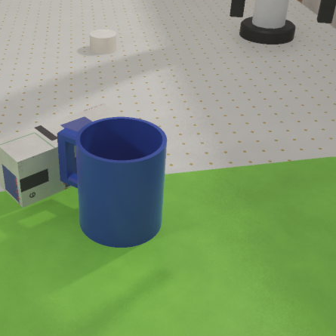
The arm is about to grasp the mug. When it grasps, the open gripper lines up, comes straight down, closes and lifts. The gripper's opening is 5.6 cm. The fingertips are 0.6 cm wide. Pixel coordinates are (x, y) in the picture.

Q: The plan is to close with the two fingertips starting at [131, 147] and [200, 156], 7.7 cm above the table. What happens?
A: It's held firmly, and lifts cleanly.
